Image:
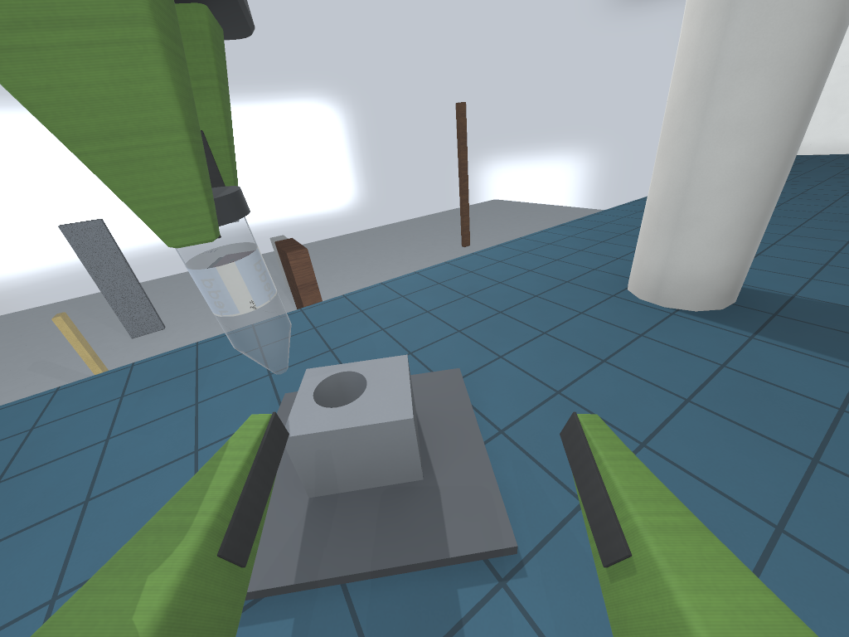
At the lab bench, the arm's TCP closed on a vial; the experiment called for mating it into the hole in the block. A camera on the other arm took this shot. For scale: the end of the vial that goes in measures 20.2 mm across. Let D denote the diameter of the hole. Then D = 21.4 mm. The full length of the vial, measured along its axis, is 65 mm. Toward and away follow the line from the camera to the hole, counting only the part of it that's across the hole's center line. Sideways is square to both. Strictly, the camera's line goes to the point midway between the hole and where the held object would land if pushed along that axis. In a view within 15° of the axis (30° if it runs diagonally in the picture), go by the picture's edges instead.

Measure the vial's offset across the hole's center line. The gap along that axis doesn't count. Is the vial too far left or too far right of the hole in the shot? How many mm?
Left, 18.3 mm
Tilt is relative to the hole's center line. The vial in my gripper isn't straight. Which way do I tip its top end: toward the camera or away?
Away from the camera.
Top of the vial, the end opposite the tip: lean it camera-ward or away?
Away
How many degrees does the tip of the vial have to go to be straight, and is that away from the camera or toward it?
4.1°, toward the camera
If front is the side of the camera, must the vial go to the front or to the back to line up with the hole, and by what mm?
To the front, 11.2 mm.
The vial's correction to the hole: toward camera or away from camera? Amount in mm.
Toward camera, 11.2 mm.
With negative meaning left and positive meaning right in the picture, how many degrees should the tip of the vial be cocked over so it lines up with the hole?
-3.2°
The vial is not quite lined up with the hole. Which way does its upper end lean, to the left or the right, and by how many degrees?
To the left, 3.2°
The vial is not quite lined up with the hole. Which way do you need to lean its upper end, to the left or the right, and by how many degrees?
To the right, 3.2°
